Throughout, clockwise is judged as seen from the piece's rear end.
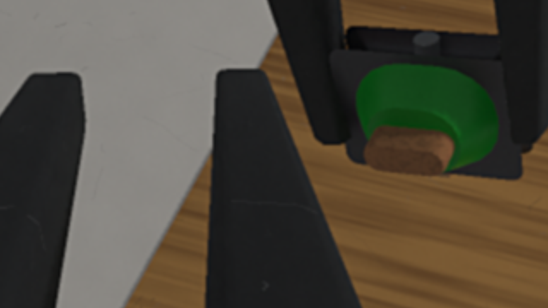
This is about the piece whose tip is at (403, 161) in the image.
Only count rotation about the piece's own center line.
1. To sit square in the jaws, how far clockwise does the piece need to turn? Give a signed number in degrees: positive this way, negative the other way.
7
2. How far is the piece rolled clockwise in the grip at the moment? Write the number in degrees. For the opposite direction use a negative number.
-7
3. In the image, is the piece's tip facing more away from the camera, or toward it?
toward
